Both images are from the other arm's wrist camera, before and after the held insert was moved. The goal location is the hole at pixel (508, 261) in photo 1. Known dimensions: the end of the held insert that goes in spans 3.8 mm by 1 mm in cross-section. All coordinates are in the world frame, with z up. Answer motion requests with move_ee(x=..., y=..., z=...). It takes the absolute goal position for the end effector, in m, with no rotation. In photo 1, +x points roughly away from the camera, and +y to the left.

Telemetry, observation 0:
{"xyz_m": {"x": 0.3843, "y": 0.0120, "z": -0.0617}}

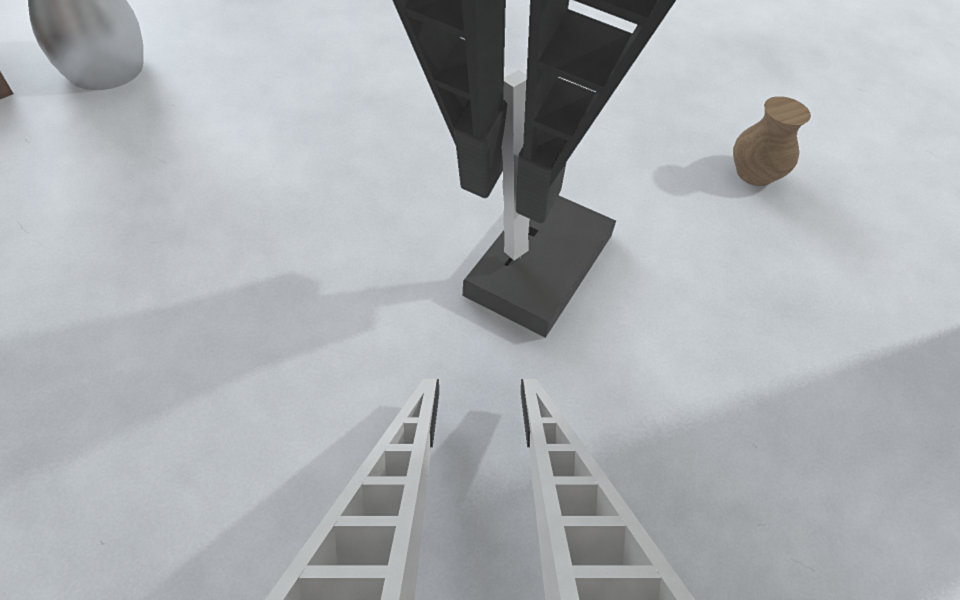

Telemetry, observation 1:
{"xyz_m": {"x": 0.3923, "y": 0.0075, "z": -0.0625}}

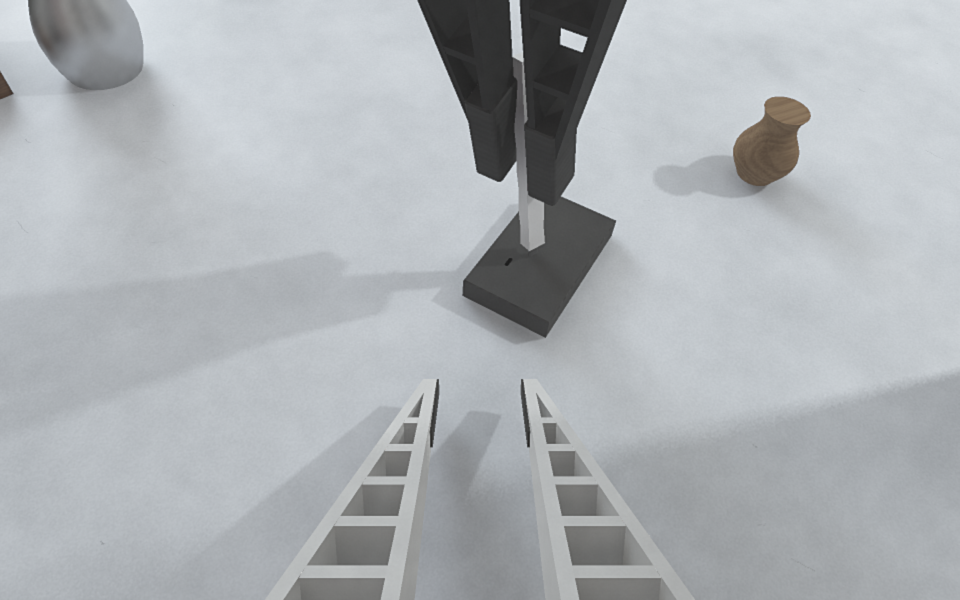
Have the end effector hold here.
move_ee(x=0.3923, y=0.0075, z=-0.0625)

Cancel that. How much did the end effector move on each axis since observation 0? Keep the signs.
{"x": 0.0080, "y": -0.0045, "z": -0.0008}
